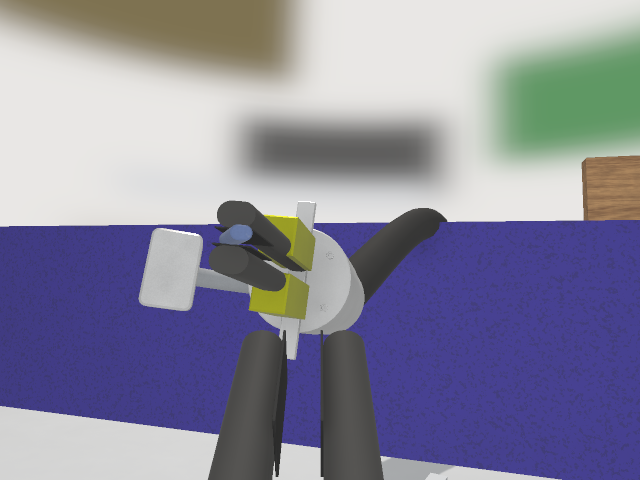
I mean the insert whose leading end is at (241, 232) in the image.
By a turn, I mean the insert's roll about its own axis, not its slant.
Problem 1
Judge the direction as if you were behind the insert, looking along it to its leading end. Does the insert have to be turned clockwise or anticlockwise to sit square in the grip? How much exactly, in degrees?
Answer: Anticlockwise, 6 deg
